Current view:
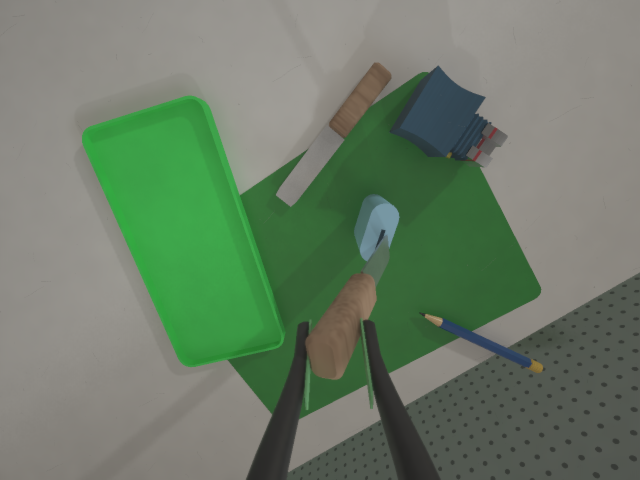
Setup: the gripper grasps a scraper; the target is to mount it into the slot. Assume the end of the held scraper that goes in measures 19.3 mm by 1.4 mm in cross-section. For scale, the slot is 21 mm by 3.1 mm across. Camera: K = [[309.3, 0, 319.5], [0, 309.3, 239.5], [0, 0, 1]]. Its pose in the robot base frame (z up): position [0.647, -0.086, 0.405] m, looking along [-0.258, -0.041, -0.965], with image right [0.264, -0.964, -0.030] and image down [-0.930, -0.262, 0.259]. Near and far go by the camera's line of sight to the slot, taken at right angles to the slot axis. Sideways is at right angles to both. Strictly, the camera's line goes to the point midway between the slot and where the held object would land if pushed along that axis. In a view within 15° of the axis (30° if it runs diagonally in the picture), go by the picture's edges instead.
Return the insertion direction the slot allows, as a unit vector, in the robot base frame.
[0.00, 0.00, -1.00]
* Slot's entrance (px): [379, 242]
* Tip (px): [388, 245]
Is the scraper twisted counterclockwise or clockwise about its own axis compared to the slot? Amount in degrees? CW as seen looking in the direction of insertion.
Counterclockwise, 23.9 degrees
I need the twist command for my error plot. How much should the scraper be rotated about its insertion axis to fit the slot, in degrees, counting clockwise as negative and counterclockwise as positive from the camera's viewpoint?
-23.9°
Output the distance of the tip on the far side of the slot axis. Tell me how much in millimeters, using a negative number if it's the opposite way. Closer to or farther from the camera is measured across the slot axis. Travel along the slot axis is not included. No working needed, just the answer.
+4.9
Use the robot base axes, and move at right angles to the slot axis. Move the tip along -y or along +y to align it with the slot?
+y
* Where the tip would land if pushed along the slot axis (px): [387, 245]
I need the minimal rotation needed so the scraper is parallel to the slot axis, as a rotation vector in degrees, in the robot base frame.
[19, 8, 0]
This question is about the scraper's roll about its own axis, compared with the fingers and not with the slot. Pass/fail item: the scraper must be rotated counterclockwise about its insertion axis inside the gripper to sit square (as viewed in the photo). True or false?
False
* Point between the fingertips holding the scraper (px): [335, 324]
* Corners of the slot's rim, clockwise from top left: [381, 229], [385, 230], [376, 256], [372, 255]
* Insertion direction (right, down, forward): [0.03, -0.26, 0.97]
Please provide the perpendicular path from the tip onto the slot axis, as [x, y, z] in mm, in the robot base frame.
[-0.1, 6.7, 0.0]
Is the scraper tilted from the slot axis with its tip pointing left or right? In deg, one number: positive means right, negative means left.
+18.2
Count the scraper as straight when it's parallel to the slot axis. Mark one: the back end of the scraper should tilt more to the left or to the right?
right
